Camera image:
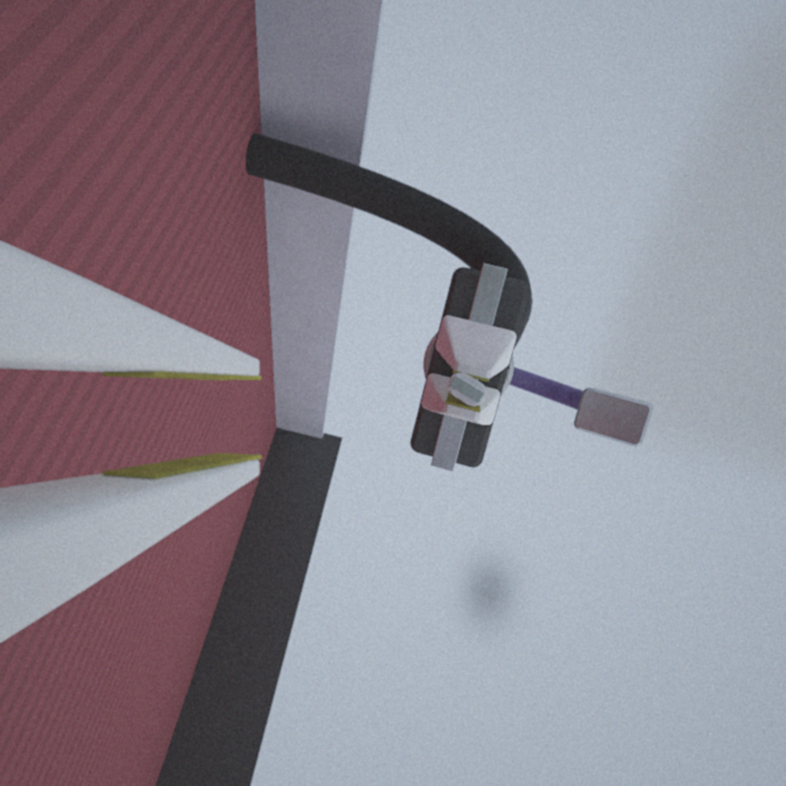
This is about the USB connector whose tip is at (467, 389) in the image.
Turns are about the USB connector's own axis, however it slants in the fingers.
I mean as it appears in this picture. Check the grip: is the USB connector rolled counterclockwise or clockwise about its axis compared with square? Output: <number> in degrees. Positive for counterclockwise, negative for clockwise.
-17.1
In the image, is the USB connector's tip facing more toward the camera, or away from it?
toward
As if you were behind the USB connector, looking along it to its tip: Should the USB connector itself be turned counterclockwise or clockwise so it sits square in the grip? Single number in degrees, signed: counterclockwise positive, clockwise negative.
-17.1
